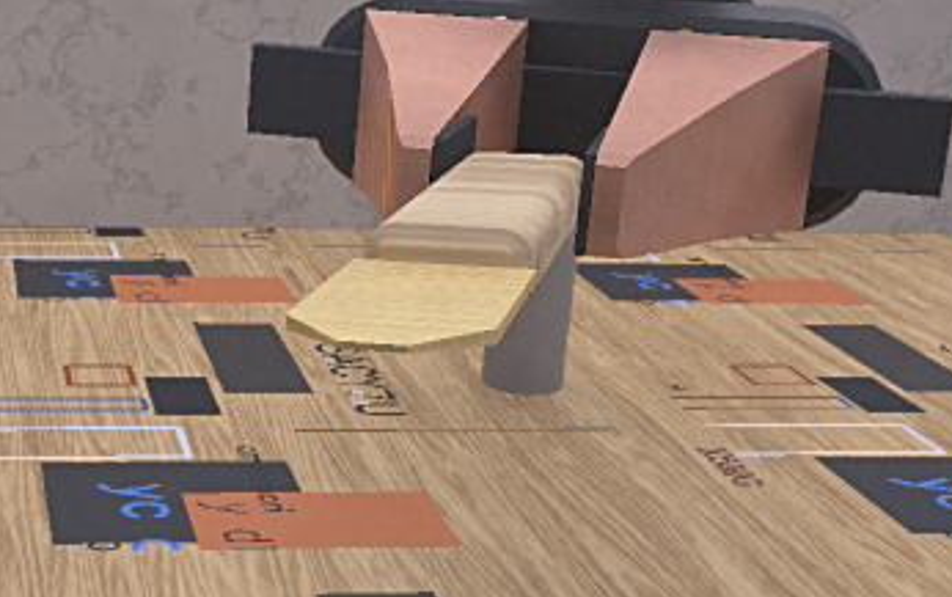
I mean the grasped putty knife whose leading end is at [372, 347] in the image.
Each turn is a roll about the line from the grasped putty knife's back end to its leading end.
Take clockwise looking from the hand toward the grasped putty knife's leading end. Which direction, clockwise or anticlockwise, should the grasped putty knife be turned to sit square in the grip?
anticlockwise
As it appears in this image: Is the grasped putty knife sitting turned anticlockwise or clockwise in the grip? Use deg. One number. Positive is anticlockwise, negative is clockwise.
+3
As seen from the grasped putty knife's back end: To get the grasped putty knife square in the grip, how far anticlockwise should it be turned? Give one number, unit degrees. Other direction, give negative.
+3
